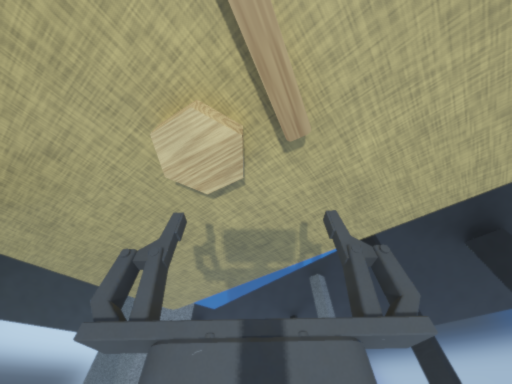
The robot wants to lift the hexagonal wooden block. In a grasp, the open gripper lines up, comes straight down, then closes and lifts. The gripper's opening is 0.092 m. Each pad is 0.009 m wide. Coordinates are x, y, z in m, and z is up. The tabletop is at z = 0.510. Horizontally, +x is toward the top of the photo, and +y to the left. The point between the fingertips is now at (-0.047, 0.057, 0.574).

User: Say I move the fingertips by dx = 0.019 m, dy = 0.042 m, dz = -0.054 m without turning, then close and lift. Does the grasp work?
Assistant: Yes

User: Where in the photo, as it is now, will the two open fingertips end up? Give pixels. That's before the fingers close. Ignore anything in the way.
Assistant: (145, 151) and (259, 150)

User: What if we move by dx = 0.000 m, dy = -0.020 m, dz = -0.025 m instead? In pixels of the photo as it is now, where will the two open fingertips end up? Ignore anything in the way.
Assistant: (221, 192) and (341, 190)

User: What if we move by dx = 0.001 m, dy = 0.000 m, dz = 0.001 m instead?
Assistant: (184, 217) and (324, 215)

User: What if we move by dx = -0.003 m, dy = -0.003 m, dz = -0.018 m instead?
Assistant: (196, 201) and (320, 199)

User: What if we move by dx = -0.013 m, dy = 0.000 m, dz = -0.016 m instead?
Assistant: (195, 212) and (314, 211)
